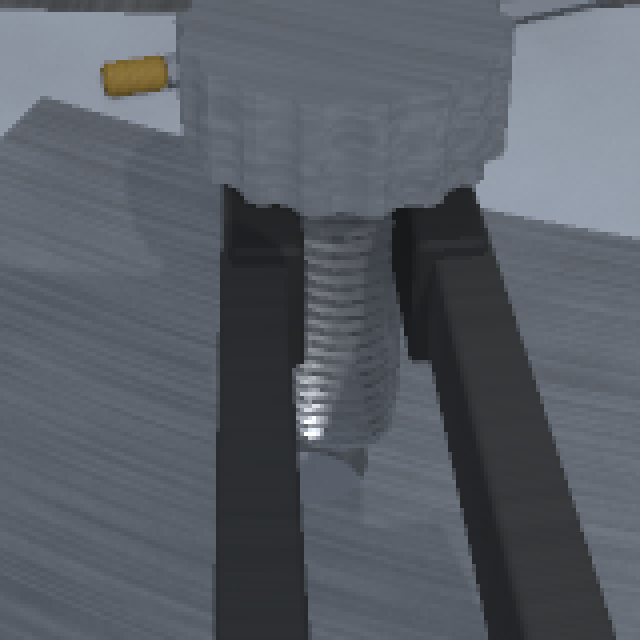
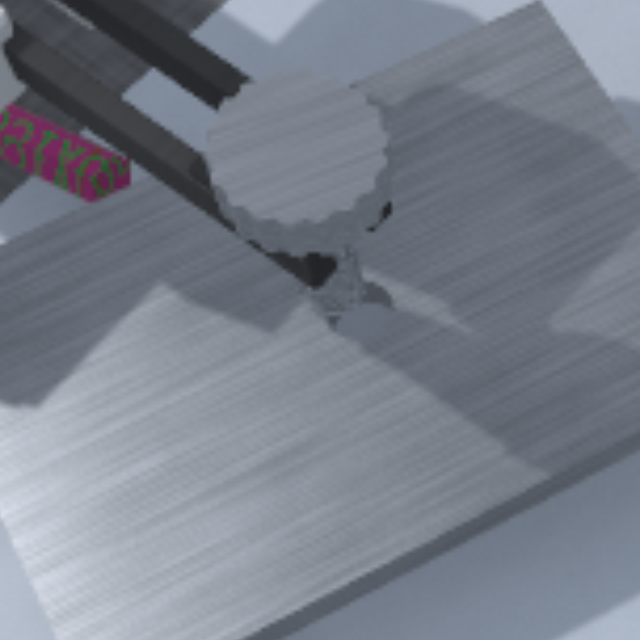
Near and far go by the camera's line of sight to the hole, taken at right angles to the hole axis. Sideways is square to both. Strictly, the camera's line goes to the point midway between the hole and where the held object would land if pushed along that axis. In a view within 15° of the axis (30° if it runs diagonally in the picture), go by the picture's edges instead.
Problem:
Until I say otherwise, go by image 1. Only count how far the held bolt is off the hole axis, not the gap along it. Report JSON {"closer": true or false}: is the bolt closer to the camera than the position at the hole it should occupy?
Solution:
{"closer": true}
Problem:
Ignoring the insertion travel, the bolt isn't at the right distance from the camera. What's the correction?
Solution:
Move it farther from the camera.
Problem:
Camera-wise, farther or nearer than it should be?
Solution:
Nearer
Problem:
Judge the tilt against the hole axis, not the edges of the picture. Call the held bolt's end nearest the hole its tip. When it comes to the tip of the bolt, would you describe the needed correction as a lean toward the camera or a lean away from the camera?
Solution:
Away
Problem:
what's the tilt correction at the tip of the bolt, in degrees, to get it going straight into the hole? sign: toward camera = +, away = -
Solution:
-6°
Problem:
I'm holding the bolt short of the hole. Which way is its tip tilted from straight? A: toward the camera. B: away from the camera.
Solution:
A
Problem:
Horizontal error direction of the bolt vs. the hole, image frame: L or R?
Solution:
R
